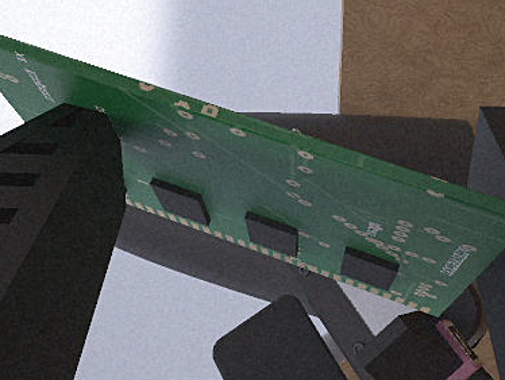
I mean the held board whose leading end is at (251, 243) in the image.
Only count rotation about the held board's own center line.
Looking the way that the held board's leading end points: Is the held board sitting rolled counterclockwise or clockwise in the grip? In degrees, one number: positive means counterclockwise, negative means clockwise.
-18
